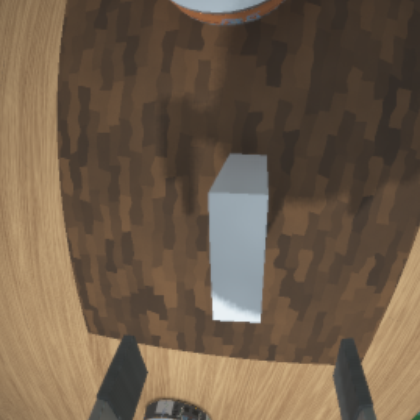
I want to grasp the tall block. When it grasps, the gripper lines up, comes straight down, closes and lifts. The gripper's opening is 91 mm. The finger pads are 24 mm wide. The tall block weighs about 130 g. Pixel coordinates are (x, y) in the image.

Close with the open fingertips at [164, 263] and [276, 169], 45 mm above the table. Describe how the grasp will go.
It's held firmly, and lifts cleanly.
